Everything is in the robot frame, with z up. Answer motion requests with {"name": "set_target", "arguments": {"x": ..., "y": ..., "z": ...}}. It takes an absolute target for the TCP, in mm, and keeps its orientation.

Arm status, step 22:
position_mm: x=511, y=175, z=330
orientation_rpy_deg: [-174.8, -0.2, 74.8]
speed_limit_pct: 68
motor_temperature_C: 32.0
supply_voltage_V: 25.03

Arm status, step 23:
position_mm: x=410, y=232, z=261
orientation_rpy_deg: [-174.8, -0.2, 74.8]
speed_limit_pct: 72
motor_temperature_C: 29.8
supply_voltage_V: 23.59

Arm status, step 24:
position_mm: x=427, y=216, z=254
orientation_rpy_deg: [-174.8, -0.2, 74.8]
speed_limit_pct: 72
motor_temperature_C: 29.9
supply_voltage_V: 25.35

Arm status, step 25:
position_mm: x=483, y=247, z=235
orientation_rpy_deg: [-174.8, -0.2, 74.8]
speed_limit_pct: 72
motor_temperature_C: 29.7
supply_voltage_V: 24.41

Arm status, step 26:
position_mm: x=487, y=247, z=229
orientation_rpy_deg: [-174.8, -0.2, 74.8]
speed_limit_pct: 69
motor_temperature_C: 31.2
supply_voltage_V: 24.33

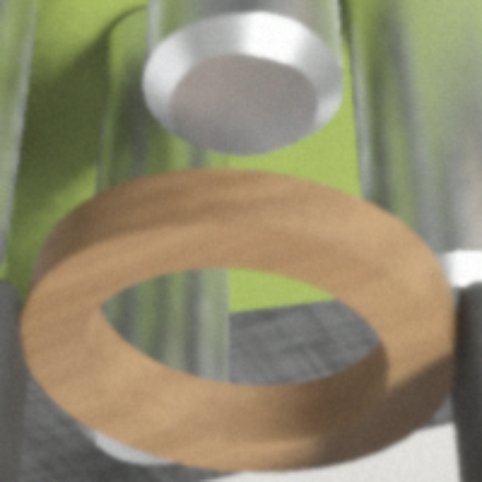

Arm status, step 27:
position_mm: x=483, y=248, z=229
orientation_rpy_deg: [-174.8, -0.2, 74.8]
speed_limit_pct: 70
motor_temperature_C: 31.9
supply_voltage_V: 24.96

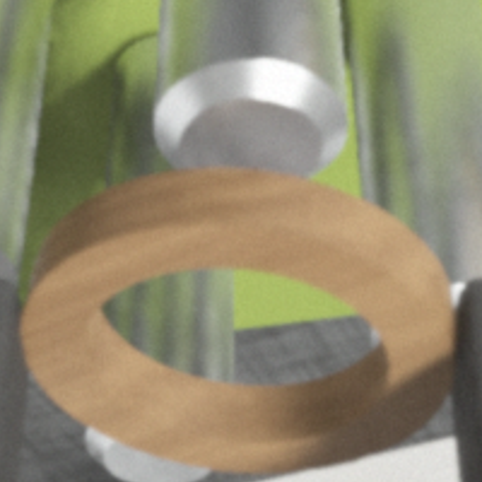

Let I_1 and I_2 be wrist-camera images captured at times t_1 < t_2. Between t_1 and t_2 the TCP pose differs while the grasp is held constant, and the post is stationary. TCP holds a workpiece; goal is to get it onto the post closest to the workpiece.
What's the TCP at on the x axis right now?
483 mm

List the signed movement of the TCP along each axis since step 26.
x=-4, y=1, z=0
